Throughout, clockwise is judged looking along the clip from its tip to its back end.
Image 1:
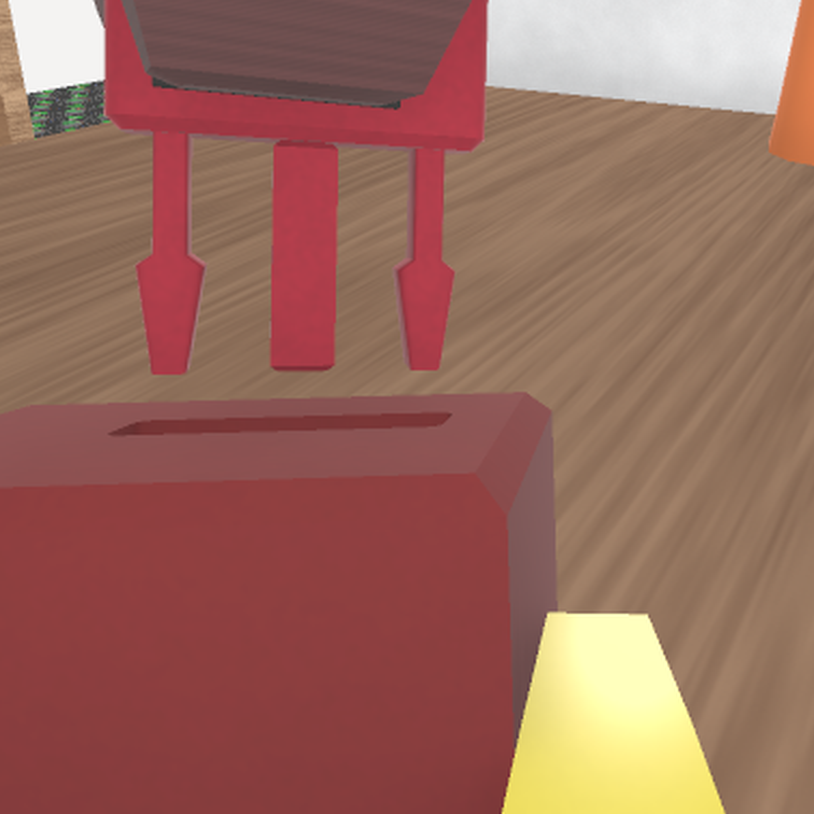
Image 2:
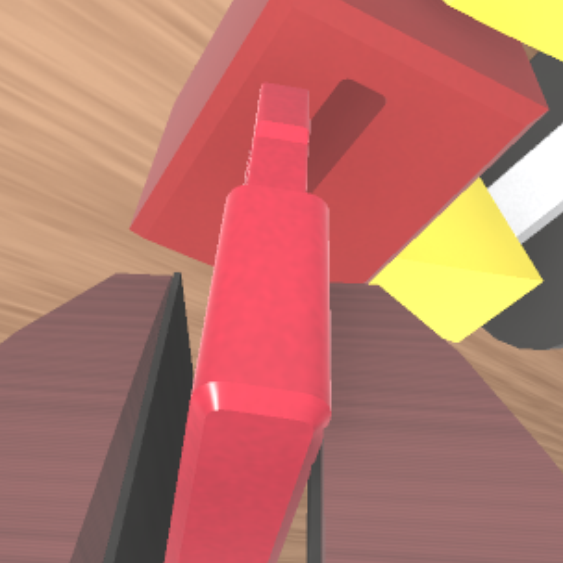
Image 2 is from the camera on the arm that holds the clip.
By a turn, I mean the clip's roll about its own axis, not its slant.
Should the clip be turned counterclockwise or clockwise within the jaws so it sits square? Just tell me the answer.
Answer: clockwise
